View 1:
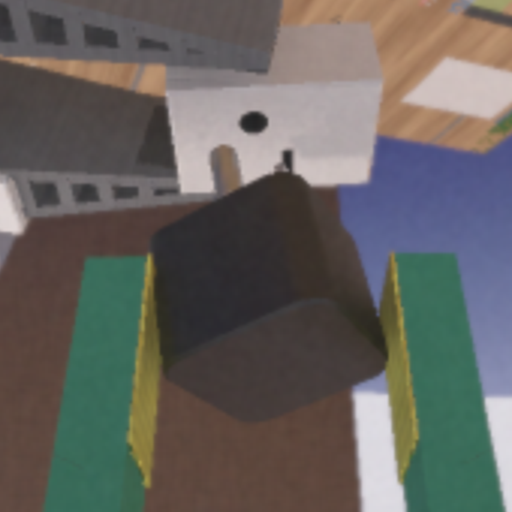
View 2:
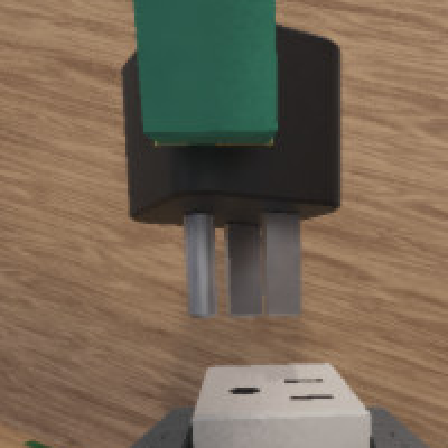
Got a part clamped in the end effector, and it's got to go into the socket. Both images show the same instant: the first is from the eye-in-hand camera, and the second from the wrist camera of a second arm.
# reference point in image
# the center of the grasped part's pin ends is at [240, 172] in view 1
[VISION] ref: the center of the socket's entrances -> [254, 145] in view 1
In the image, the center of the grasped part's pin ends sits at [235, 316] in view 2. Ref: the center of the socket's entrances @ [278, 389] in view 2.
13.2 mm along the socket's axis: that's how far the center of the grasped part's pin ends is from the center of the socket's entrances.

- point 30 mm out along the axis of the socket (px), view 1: [265, 272]
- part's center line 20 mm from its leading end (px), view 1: [259, 264]
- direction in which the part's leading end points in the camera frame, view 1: [-0.18, -0.80, 0.57]
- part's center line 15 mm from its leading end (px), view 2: [232, 222]
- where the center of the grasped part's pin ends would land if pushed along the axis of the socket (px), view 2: [238, 395]
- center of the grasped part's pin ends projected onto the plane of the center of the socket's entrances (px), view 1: [236, 119]
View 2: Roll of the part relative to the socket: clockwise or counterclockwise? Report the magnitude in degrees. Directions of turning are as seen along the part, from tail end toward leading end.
28.2° counterclockwise
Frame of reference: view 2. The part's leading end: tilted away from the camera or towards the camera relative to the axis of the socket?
towards
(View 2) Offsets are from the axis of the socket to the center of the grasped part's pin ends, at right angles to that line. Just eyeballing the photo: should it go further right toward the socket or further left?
It should go further right.
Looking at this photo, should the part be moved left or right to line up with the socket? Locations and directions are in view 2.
It should be moved right.
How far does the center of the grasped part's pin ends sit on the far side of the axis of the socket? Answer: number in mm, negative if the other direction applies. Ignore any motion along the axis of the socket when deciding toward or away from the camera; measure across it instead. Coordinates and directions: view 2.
-3
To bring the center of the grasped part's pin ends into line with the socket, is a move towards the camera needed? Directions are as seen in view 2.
no
